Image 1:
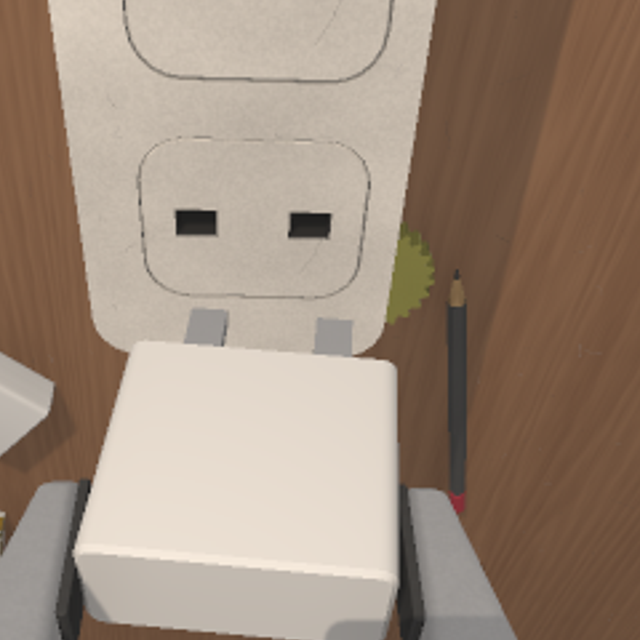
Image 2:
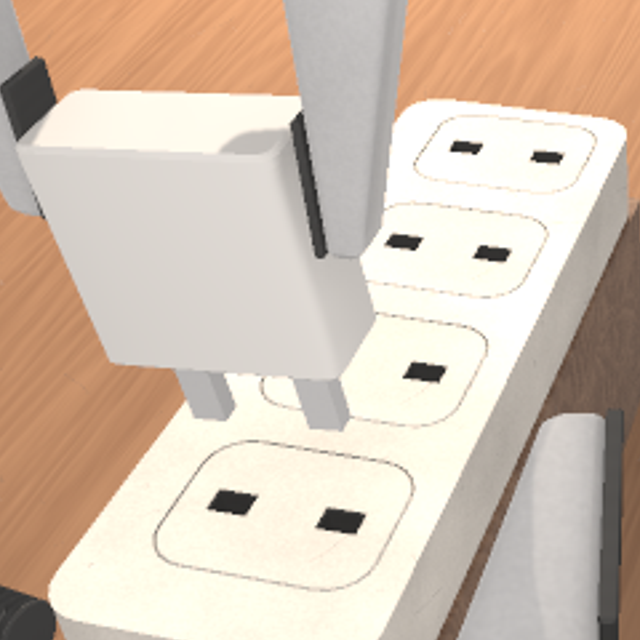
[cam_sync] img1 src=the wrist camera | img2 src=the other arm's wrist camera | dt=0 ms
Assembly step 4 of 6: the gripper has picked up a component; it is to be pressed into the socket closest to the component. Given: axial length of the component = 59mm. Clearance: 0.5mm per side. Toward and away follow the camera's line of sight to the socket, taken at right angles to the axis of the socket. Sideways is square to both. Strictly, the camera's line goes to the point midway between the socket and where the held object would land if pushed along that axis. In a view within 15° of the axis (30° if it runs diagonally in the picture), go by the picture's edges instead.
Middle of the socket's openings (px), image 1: (253, 224)
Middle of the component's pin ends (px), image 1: (271, 321)
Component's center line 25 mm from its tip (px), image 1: (258, 421)
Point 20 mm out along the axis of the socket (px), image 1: (252, 286)
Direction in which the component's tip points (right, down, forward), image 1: [0.09, -0.75, 0.65]
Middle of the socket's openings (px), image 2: (286, 511)
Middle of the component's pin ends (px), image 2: (273, 419)
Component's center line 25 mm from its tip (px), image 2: (231, 304)
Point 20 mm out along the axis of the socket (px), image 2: (267, 432)
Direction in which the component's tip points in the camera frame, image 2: [0.09, 0.76, 0.65]
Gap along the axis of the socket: 26.2 mm
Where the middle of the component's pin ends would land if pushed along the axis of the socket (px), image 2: (297, 525)
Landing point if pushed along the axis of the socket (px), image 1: (270, 237)
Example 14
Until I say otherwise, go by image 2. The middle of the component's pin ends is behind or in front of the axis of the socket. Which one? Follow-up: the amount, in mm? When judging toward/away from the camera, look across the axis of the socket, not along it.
4.3 mm in front
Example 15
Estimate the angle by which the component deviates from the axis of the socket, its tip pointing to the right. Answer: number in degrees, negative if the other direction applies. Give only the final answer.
5
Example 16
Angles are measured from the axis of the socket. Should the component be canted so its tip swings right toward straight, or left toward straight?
Left
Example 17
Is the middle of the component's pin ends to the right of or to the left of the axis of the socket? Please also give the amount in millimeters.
1.4 mm right
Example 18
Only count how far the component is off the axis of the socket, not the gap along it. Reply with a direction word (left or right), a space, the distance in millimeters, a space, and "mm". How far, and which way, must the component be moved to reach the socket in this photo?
left 1.4 mm
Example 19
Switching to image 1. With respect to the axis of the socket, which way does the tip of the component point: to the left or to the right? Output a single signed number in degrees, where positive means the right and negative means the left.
5
